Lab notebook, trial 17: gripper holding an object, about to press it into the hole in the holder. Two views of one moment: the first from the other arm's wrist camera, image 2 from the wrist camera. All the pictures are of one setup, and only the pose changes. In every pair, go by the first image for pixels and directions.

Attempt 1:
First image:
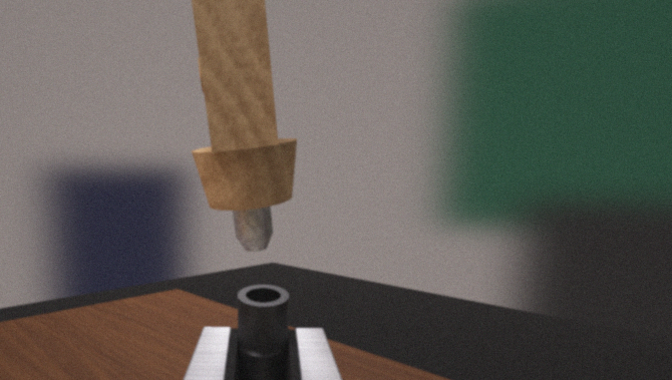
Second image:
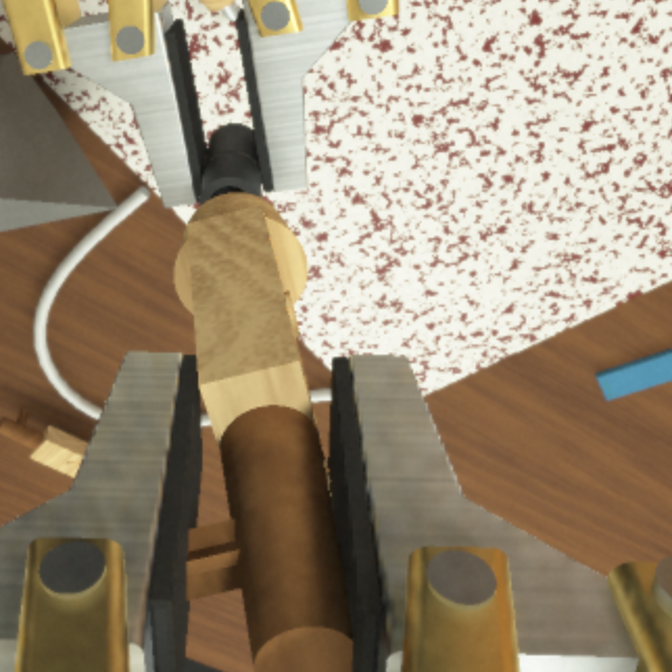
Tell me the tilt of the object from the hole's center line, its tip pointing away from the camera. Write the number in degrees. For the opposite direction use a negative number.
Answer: -1.6
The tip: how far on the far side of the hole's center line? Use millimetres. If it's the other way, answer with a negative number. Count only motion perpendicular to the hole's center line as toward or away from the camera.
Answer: -4.6

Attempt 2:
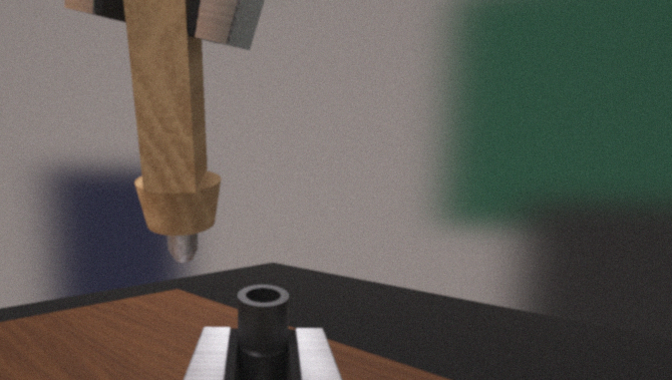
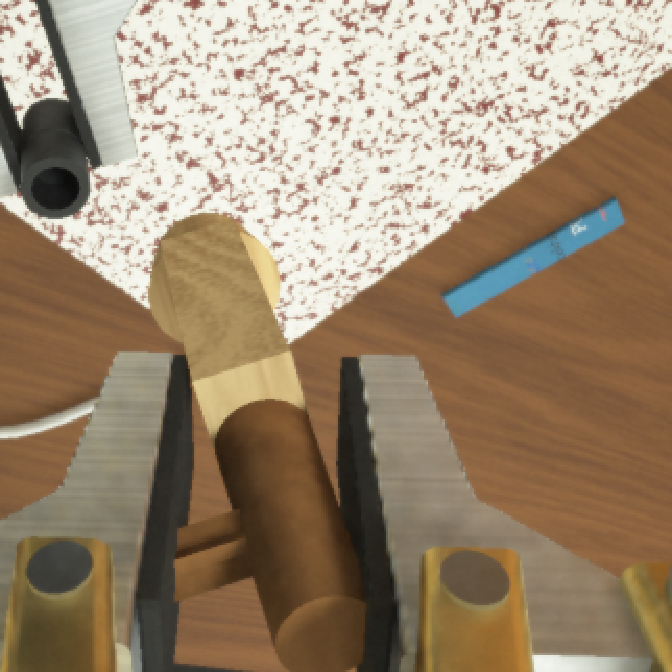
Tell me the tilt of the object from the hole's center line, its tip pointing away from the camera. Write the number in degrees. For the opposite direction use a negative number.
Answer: 5.9
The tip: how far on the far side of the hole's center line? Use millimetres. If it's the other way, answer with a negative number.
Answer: 14.2

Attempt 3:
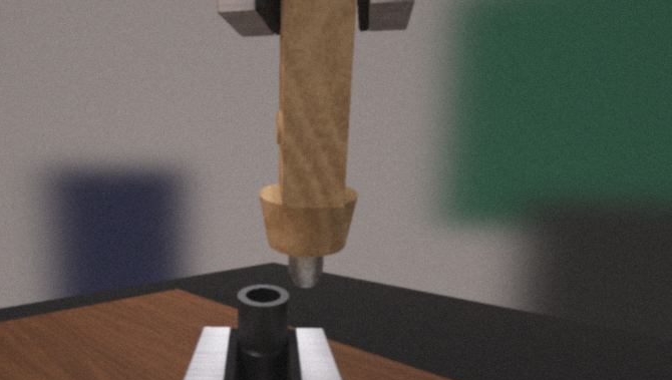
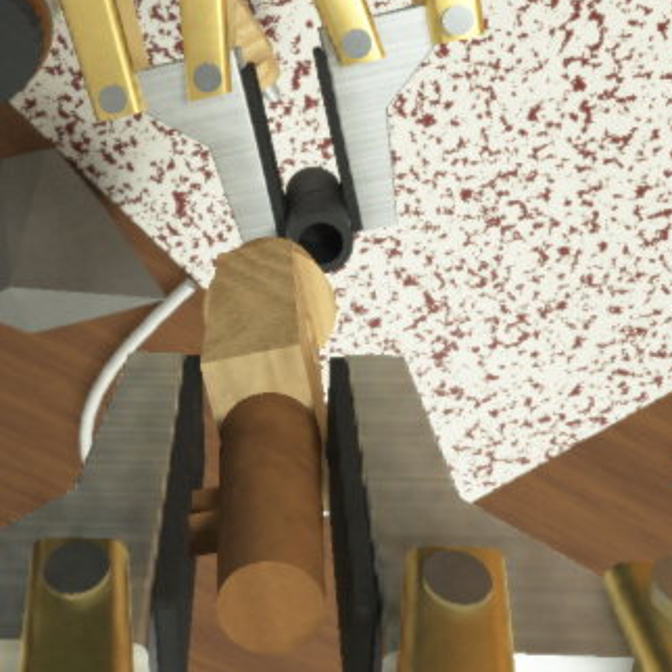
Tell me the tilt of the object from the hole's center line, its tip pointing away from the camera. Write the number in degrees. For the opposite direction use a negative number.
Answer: 3.5
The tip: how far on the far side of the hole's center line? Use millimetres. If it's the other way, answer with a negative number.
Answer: 1.0

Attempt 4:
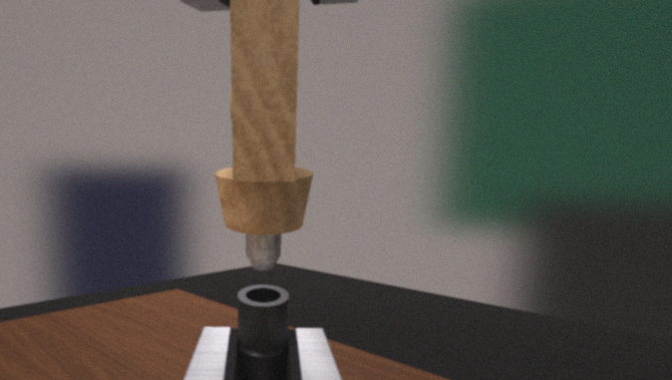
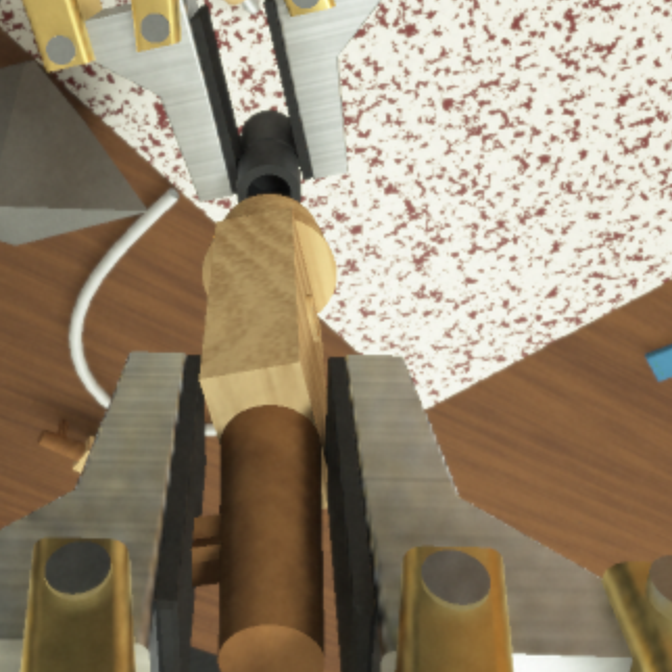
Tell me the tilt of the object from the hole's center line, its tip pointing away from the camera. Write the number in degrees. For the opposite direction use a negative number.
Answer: 0.0
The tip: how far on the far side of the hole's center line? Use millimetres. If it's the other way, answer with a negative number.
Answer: 0.0

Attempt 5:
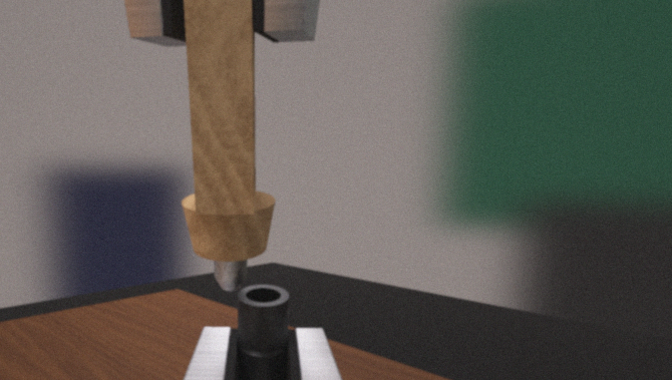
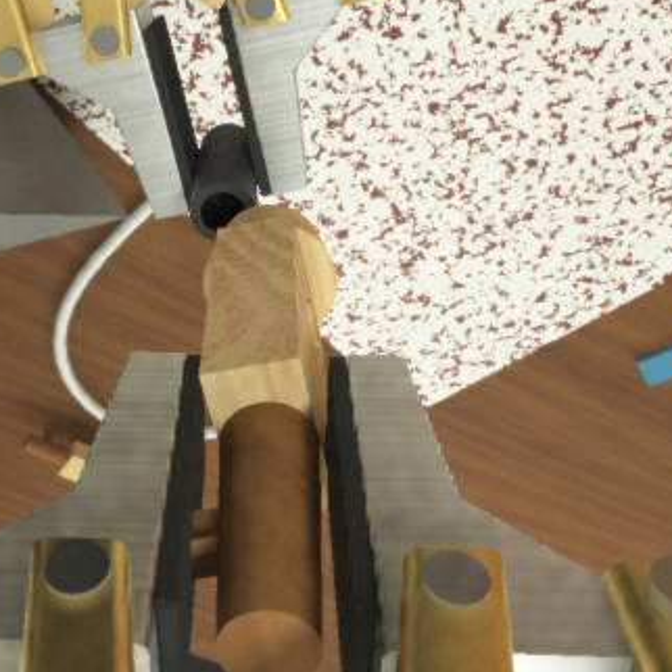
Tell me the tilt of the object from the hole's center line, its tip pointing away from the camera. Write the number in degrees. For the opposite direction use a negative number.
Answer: 2.7
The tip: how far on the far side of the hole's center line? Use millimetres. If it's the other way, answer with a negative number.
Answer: 3.5

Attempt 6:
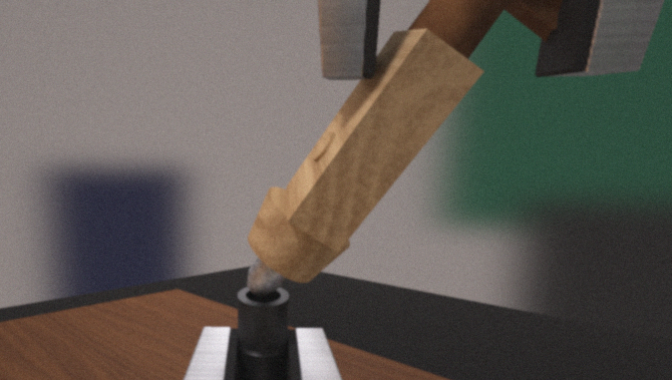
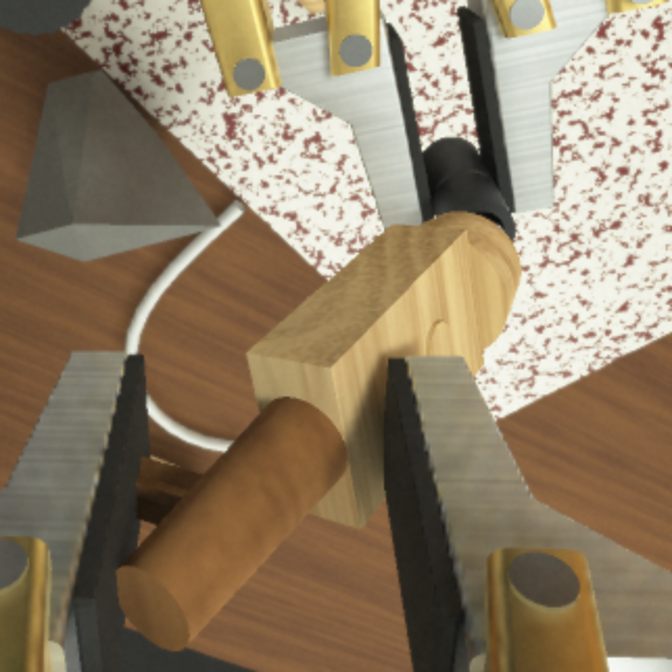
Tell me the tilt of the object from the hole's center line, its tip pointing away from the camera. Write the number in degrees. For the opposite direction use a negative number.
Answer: 8.1
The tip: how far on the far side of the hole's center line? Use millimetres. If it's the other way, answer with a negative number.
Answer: 0.0
